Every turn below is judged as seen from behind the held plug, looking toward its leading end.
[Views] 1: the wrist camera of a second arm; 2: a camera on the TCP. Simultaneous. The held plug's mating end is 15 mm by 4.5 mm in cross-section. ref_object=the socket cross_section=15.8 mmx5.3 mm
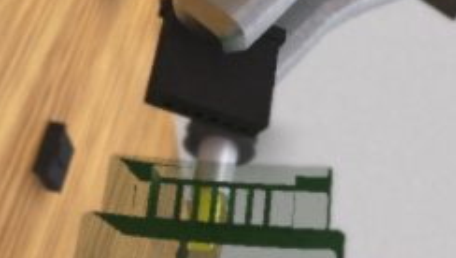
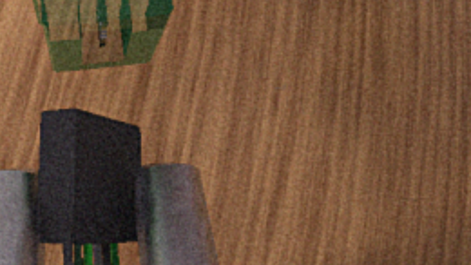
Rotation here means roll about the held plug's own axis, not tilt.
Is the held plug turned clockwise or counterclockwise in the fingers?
Counterclockwise
